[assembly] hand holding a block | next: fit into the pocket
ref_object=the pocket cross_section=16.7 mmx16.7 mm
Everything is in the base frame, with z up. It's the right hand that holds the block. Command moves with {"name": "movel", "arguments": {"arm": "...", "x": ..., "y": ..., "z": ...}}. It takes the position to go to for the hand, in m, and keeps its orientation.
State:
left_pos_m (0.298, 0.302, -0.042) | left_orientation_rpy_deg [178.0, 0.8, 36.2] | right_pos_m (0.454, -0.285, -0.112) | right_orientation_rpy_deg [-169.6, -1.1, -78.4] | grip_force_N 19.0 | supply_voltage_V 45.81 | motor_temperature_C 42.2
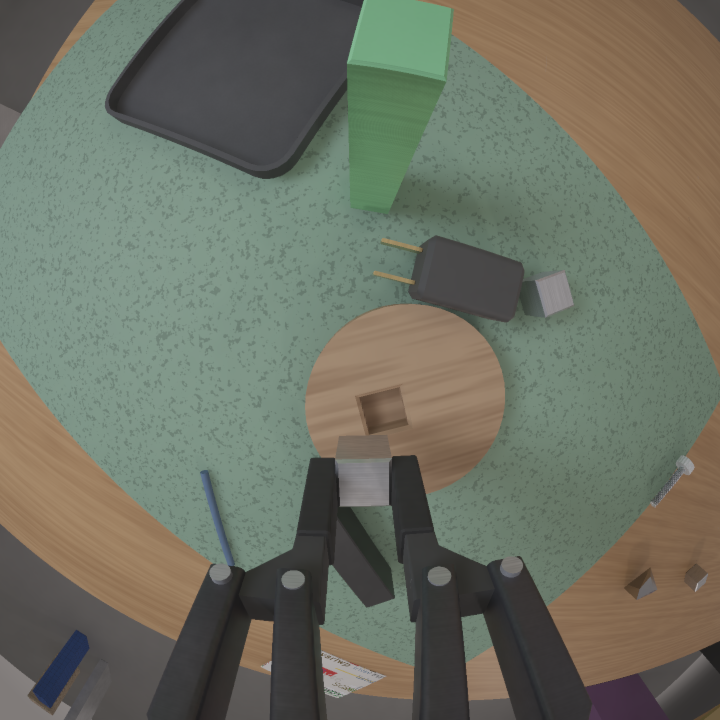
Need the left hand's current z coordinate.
-0.042 m

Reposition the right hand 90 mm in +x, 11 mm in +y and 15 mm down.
{"name": "movel", "arguments": {"arm": "right", "x": 0.544, "y": -0.274, "z": -0.127}}
